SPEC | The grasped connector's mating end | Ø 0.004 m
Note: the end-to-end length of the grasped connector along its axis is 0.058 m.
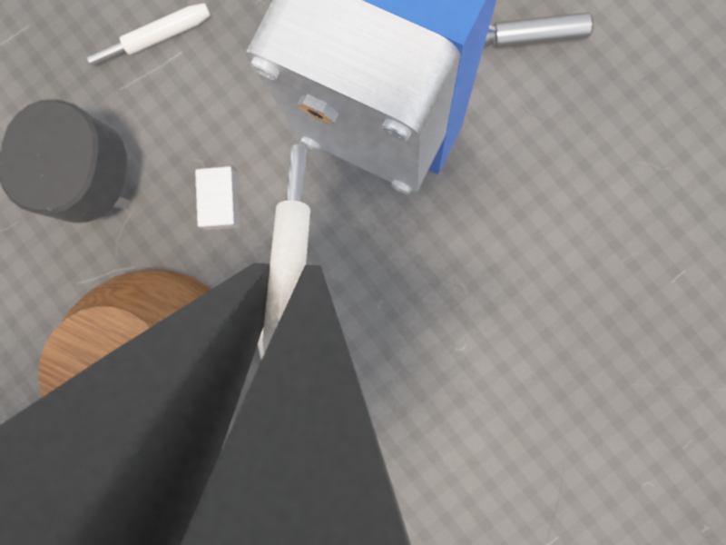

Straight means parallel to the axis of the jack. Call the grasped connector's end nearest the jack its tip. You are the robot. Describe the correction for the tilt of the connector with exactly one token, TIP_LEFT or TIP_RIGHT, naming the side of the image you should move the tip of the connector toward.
TIP_RIGHT
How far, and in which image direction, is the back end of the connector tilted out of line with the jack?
17° to the right
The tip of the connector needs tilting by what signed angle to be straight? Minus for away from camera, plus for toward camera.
+29°
